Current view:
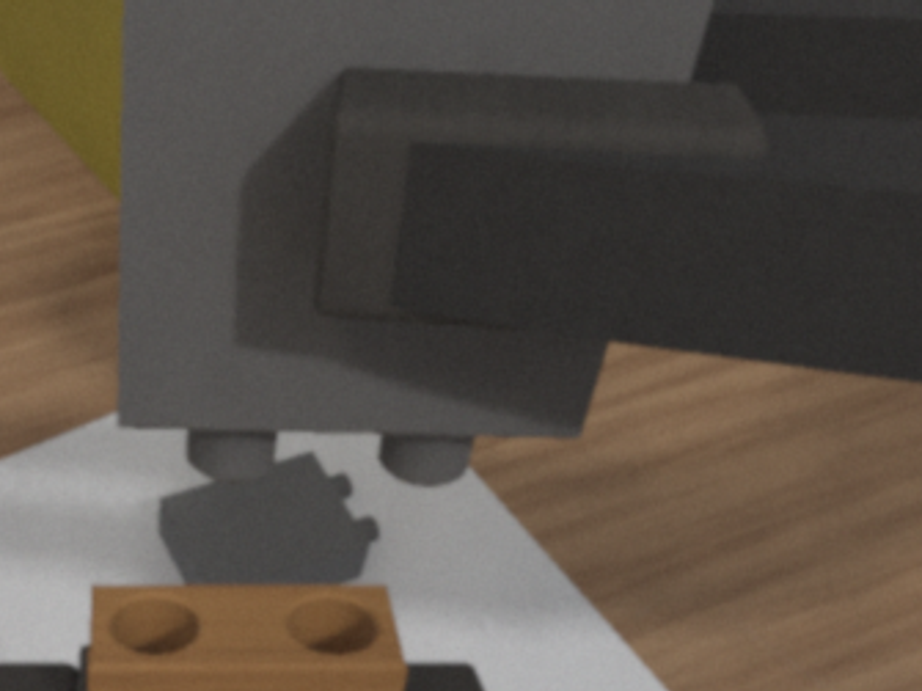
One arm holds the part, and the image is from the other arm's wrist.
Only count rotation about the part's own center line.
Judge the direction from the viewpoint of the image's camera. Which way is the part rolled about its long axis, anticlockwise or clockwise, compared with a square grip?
Anticlockwise
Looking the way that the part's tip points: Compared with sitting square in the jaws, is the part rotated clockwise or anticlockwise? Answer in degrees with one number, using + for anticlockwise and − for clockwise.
9.9
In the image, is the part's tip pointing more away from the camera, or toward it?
Away
